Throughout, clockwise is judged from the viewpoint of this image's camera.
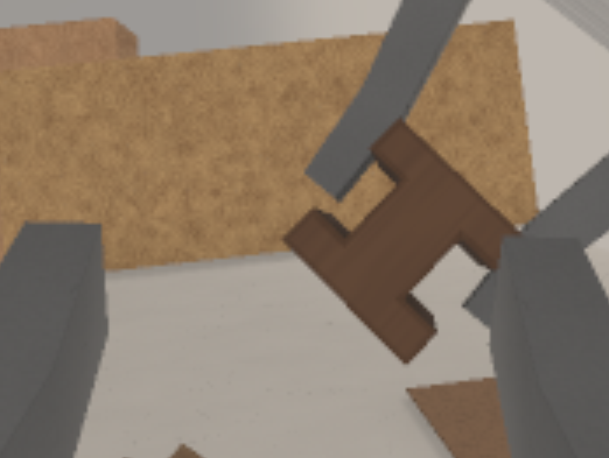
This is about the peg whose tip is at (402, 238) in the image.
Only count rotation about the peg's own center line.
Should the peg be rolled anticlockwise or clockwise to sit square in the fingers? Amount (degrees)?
Anticlockwise, 5°

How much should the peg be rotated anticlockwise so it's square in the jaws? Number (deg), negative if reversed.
5
